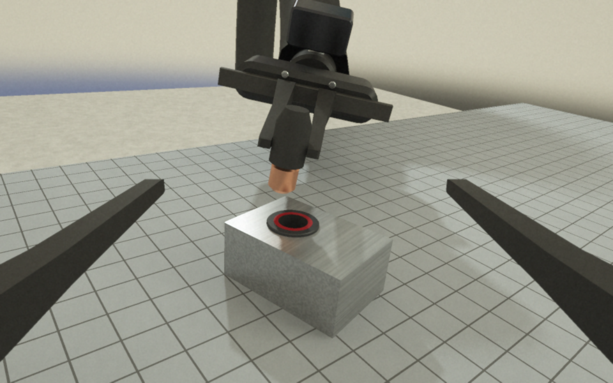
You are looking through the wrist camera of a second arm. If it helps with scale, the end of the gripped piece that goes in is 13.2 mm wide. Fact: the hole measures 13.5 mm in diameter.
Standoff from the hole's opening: 8.0 mm
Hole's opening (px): (293, 221)
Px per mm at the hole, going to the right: 2.2
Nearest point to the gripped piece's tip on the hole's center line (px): (294, 205)
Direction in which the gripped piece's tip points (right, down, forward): [-0.20, 0.89, 0.40]
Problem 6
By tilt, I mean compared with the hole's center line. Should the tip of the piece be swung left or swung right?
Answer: It should be swung right.
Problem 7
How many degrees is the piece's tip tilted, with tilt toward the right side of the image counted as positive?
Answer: -7°
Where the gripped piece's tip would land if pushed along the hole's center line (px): (279, 204)
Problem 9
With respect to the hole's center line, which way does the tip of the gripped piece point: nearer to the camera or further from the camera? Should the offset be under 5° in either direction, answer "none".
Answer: none
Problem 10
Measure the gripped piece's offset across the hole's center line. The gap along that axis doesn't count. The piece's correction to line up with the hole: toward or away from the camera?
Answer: Toward
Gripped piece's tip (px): (280, 189)
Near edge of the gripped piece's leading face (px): (280, 193)
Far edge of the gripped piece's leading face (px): (281, 185)
